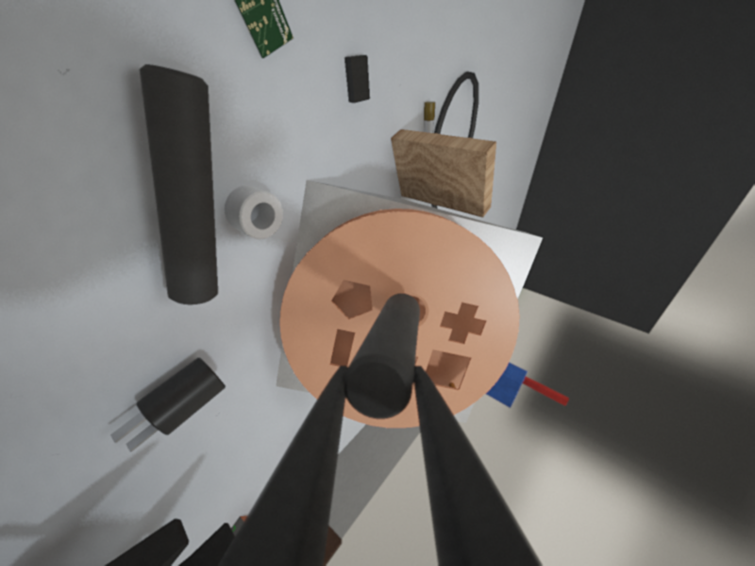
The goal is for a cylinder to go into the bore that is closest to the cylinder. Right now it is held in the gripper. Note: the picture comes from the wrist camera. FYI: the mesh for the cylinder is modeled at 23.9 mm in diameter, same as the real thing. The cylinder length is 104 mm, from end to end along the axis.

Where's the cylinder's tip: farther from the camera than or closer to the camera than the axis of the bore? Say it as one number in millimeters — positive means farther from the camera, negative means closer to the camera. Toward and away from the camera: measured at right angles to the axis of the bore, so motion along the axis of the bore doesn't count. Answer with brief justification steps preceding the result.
Tip at (402, 310), bore at (408, 311)
Gap along the axis ≈ 11.7 mm
Pushed straight in, it lands at (400, 303)
Its miss has a component of 9.7 px closer to the camera
Scale that way ≈ 1.31 px/mm
Offset = 9.7 / 1.31 = 7.4 mm
So: -7.4
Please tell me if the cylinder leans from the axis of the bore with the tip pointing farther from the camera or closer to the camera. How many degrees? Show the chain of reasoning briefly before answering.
Tip at (402, 310)
50 mm back along its center line: (393, 335)
If it were straight, that would be at (408, 348)
The difference has a component of 14.8 px closer to the camera
At about 1.75 px/mm, that's 14.8 / 1.75 = 8.5 mm
Its tail end leans asin(8.5 / 50) = 10° that way, so its tip points farther from the camera
So: Farther, 10 deg
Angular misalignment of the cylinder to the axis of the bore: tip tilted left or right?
Right
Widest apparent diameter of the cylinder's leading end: 30 px
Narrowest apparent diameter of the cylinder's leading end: 29 px
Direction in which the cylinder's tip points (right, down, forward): [0.15, -0.19, 0.97]
